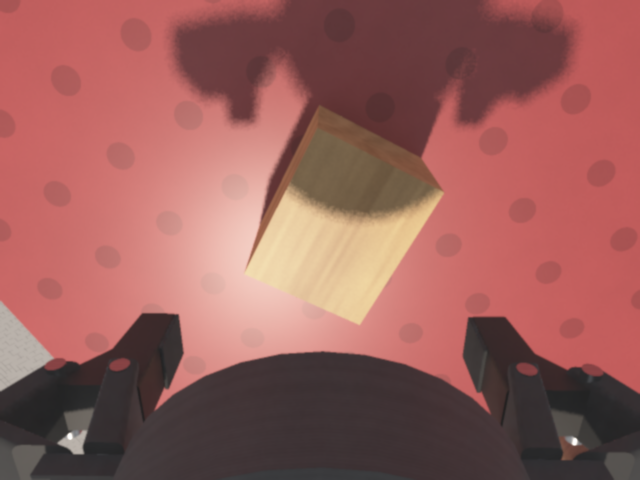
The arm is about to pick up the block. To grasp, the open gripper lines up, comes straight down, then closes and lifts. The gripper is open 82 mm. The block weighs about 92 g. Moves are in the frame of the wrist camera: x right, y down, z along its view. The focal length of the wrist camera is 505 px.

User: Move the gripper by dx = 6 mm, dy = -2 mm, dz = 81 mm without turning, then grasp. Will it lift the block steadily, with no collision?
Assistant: No

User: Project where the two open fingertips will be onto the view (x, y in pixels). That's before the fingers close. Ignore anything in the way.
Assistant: [243, 296] and [425, 297]

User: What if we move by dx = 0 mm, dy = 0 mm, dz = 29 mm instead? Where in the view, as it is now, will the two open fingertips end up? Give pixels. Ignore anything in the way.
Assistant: [204, 318] and [441, 320]

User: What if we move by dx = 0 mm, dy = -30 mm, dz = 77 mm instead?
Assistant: [229, 234] and [415, 236]
